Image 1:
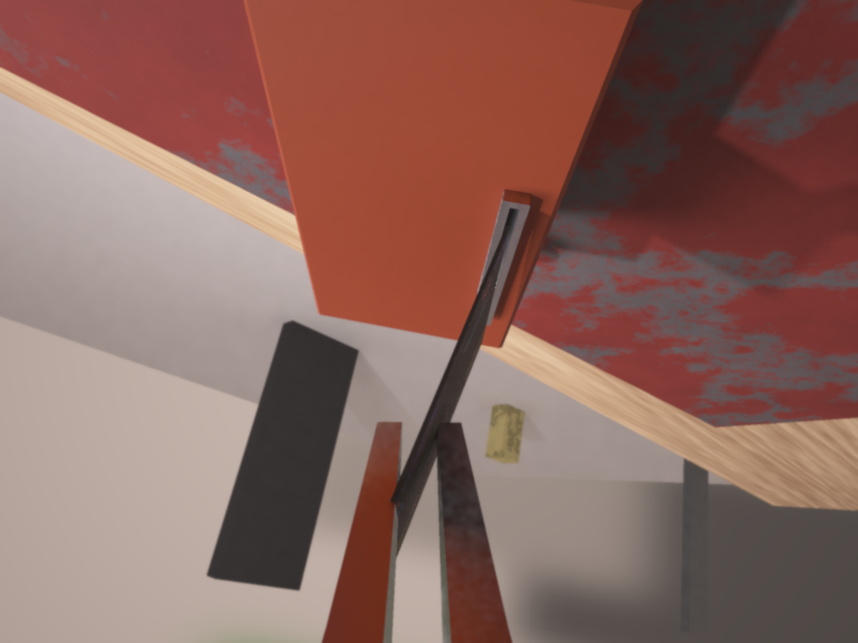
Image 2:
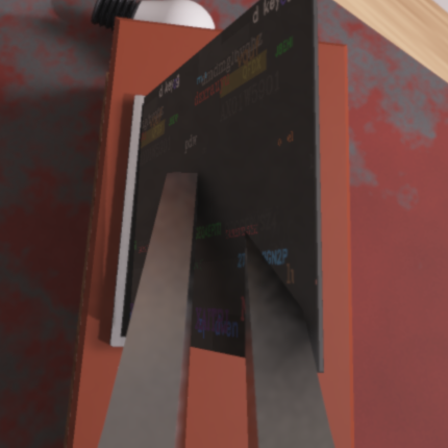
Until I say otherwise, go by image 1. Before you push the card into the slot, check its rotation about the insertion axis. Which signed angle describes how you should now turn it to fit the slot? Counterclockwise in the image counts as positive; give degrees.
-2°
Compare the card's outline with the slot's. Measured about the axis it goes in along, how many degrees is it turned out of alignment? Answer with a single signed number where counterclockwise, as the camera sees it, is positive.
+2 degrees
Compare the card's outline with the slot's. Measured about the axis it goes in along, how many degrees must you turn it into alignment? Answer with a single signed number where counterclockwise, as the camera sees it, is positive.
-2 degrees
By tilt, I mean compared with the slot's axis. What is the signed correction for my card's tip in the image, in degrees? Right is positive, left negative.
-11°
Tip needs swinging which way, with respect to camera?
Toward the camera.
